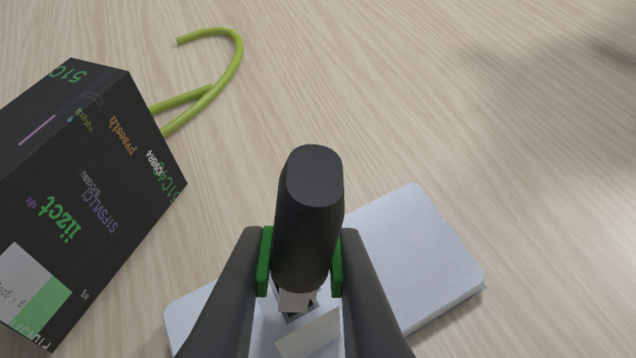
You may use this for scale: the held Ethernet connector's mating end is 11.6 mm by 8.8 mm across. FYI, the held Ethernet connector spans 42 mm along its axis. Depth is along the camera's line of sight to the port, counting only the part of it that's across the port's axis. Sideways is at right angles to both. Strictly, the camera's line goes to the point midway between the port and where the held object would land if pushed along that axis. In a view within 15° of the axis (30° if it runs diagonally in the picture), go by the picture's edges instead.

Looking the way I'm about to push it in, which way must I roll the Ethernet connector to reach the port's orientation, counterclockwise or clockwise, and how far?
Counterclockwise, 27.0°.

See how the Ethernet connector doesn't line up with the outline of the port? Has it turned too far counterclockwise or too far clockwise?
clockwise

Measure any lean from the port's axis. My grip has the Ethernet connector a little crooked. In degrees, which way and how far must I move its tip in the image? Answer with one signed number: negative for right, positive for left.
-13.6°

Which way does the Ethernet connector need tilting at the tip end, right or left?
Right

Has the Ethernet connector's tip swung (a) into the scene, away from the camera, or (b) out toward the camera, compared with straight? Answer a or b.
b

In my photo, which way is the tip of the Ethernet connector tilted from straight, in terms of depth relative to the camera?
Toward the camera

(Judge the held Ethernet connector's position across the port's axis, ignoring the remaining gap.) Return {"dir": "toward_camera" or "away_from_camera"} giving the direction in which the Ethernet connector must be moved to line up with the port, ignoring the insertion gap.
{"dir": "away_from_camera"}
